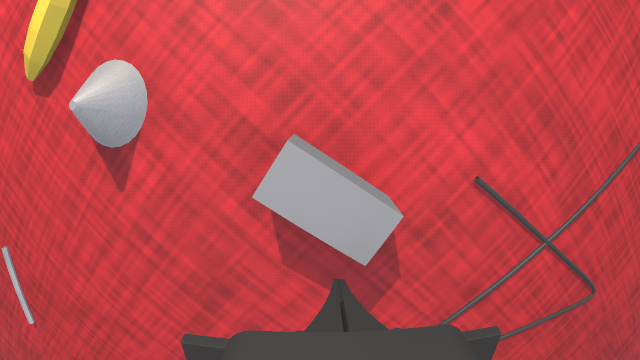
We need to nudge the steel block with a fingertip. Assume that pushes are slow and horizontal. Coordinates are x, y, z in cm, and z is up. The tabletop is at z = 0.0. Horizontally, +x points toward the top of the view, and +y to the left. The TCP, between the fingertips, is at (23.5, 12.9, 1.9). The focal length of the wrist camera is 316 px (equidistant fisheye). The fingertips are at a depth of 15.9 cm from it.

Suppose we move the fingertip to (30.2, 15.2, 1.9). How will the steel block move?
It slides, and turns clockwise by about 20° (seen from above).

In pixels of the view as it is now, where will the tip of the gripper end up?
(291, 165)

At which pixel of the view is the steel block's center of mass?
(327, 196)

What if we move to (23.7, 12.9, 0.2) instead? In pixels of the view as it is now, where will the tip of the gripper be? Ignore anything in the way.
(337, 271)

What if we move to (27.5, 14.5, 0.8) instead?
(308, 212)

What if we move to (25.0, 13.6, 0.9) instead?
(325, 257)

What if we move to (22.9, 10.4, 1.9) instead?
(384, 297)
